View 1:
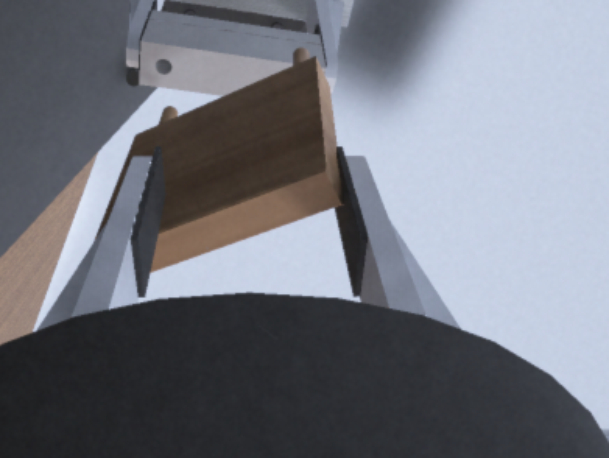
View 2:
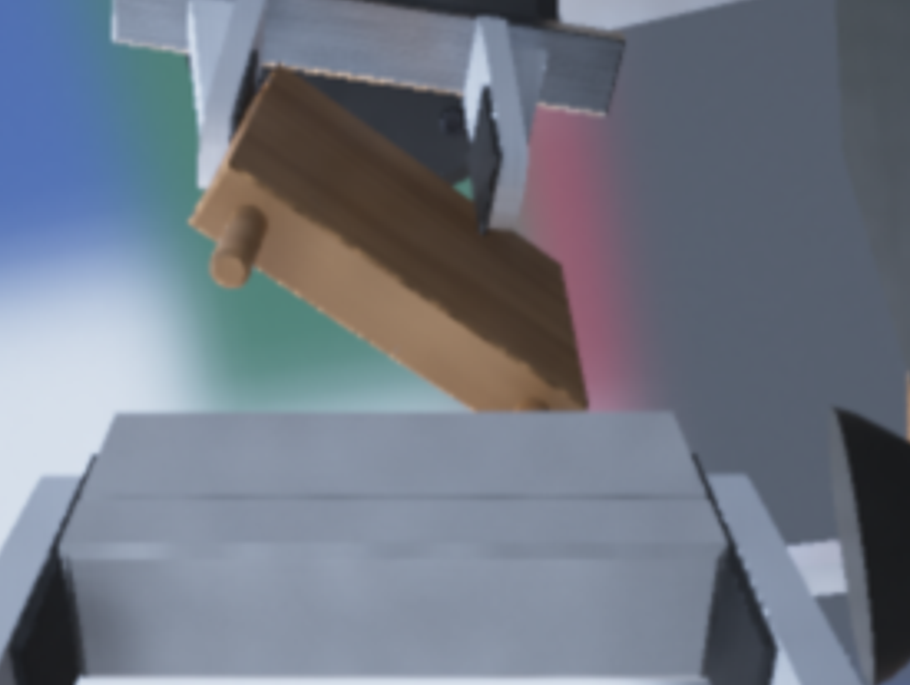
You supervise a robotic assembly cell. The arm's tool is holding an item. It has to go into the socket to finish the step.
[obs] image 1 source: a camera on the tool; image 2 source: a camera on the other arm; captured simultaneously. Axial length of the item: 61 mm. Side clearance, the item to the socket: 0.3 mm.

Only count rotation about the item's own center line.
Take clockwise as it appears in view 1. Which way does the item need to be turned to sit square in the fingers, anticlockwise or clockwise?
Clockwise
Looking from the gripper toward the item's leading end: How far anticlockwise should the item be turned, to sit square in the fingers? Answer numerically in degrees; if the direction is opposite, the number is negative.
-27
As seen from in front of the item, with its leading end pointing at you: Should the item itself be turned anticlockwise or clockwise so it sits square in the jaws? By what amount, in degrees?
Anticlockwise, 27 degrees
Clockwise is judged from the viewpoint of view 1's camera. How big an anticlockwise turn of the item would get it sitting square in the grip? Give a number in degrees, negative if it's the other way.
-27
